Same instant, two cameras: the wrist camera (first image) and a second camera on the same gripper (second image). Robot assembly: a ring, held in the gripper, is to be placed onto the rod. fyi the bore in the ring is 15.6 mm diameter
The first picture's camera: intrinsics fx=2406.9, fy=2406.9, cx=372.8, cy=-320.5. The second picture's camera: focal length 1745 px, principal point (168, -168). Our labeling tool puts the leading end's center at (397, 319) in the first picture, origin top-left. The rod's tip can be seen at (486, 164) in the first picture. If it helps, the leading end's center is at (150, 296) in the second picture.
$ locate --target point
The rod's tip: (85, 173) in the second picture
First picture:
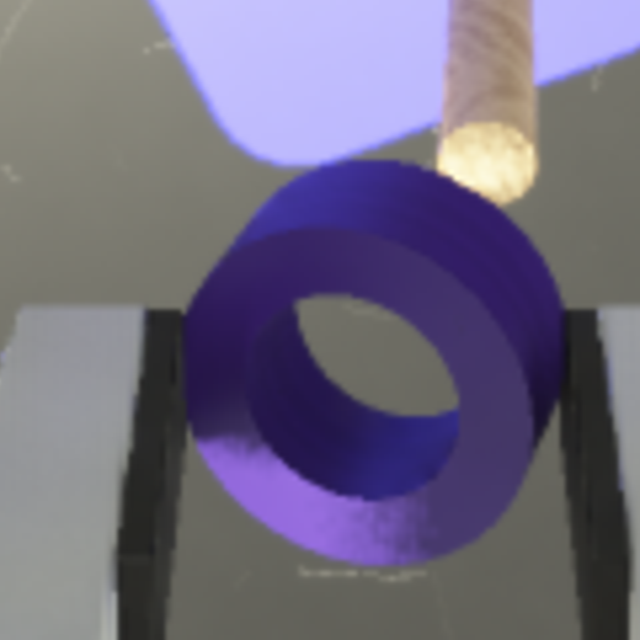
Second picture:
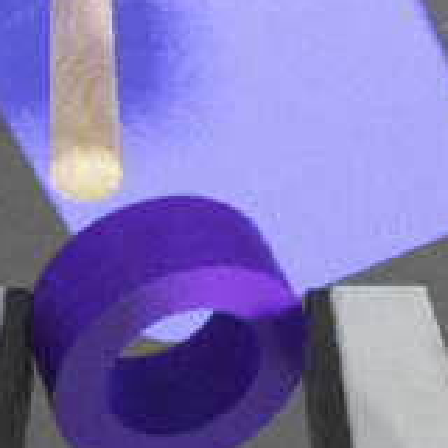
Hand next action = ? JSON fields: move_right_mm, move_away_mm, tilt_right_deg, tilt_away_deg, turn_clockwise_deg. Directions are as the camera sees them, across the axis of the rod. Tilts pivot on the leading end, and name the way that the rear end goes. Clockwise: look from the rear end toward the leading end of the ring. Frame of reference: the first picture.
{"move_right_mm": 6.1, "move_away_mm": 0.0, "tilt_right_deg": 15, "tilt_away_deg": 5, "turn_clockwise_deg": 0}
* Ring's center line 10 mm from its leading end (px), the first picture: (354, 391)
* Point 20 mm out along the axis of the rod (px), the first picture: (482, 311)
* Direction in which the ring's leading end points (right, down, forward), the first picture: [0.31, -0.25, 0.92]
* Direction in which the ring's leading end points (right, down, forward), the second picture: [-0.31, -0.45, 0.84]
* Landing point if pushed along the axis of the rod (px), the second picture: (140, 173)
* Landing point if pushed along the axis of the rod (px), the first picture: (411, 159)
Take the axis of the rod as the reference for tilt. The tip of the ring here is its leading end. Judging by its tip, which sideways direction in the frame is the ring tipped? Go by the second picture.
Left
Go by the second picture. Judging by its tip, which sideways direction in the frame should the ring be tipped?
Right
